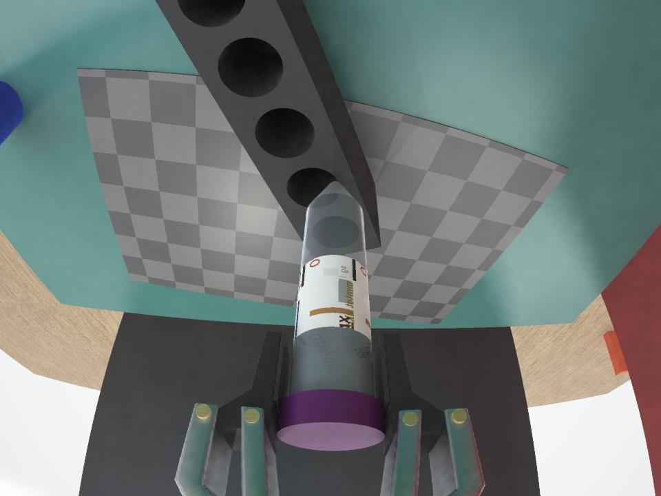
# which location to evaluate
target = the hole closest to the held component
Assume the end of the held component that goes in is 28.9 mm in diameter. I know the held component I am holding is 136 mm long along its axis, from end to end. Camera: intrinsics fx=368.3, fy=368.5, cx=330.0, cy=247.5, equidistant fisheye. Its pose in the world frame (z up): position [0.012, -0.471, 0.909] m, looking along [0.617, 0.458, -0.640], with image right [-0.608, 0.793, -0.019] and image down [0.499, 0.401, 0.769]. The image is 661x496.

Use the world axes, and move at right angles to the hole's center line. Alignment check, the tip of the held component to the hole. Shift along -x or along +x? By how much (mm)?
+x, 12.6 mm

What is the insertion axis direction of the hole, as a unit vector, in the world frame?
[0.00, 0.00, -1.00]

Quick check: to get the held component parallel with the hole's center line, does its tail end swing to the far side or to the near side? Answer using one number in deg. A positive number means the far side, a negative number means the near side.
6

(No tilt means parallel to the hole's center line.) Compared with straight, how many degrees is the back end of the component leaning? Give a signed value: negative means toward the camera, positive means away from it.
-6°

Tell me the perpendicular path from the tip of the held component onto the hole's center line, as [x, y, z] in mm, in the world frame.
[12.6, -6.4, 0.0]

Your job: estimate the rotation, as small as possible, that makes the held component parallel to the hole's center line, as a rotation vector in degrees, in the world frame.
[-3, 5, 0]

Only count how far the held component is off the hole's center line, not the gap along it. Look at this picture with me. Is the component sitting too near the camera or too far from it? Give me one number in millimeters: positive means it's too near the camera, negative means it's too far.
+6.7 mm
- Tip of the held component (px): (335, 186)
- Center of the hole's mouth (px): (313, 188)
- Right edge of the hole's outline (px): (340, 190)
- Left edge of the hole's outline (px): (286, 187)
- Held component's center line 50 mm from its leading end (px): (334, 249)
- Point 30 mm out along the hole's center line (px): (310, 226)
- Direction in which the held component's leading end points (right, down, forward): [0.02, -0.70, 0.71]
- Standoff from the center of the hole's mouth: 4.8 mm
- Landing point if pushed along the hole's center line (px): (335, 181)
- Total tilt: 6°
